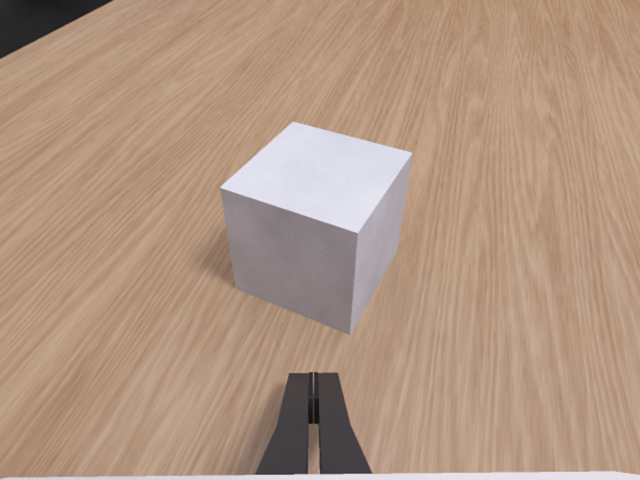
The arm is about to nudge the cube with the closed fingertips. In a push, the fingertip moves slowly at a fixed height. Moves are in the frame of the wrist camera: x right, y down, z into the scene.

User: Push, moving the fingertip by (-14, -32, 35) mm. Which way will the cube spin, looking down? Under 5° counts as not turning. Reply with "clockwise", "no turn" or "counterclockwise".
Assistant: clockwise
